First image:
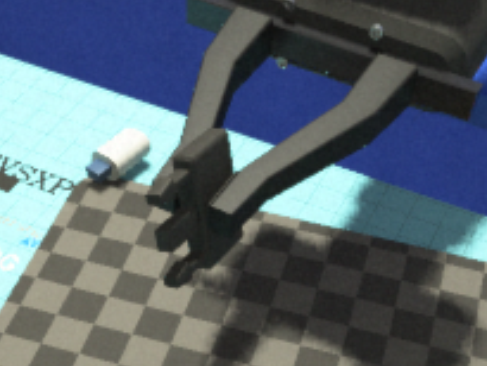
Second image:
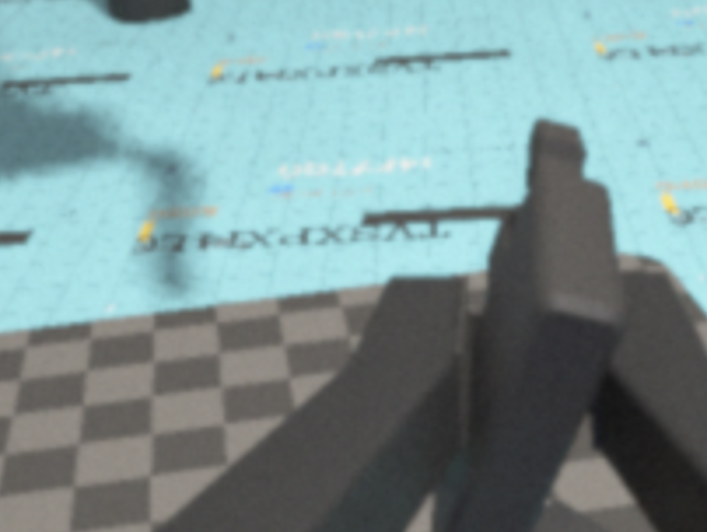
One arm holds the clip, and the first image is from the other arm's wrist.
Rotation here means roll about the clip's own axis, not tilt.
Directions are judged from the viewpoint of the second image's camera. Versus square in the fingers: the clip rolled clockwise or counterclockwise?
clockwise

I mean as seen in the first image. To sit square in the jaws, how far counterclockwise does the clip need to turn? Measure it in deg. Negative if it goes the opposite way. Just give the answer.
-18.2

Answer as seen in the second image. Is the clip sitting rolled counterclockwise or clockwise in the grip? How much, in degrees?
clockwise, 18.2°

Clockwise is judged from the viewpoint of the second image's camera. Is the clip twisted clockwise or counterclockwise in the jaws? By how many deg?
clockwise, 18.2°
